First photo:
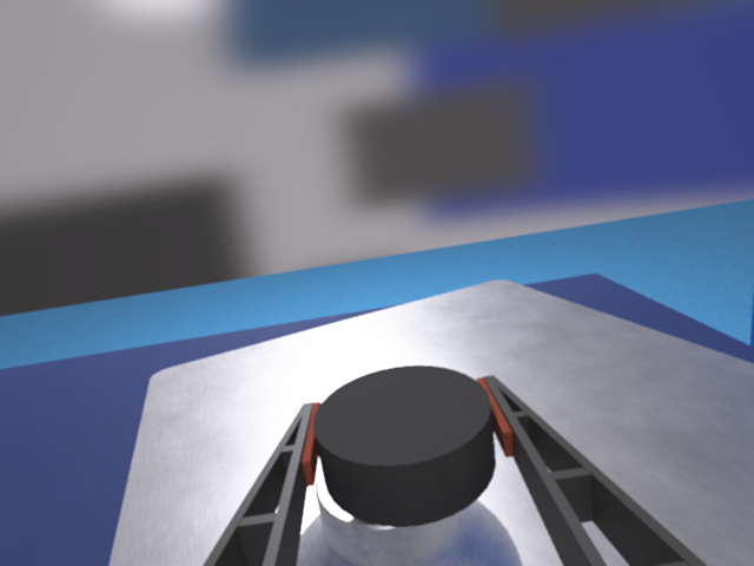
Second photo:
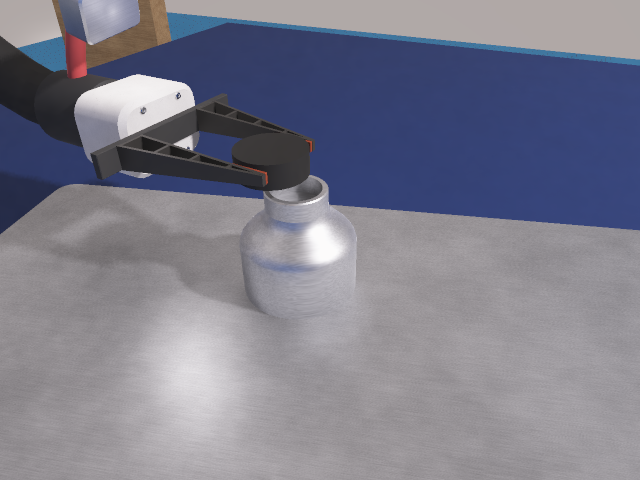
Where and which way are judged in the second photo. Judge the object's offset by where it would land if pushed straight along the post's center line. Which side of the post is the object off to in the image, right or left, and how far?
Left, 15 mm

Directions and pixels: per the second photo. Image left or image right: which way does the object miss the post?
Image left
